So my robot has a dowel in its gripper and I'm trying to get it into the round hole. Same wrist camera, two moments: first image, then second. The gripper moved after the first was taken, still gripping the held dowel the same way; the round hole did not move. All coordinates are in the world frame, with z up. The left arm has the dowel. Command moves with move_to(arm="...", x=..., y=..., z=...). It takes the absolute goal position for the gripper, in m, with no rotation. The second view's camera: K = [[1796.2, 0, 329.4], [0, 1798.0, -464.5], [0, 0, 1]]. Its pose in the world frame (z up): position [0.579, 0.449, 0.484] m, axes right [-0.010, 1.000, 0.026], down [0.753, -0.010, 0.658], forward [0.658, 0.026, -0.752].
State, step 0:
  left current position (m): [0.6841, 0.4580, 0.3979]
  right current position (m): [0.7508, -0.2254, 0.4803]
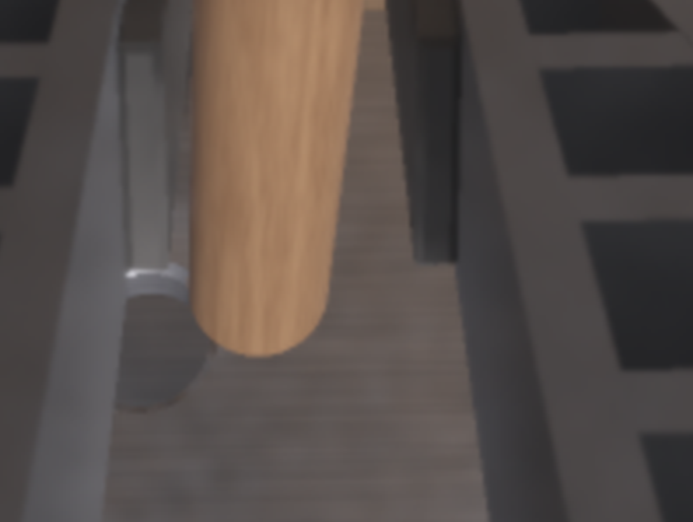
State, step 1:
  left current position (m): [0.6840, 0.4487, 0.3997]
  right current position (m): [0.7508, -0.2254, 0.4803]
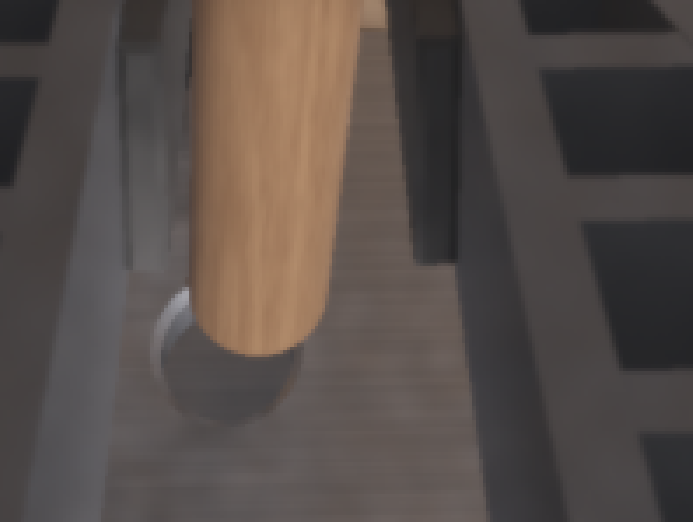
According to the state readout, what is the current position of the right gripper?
[0.7508, -0.2254, 0.4803]
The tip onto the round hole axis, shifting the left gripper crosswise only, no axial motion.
move_to(arm="left", x=0.6840, y=0.4453, z=0.3974)
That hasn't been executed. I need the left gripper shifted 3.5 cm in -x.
move_to(arm="left", x=0.6490, y=0.4487, z=0.3997)
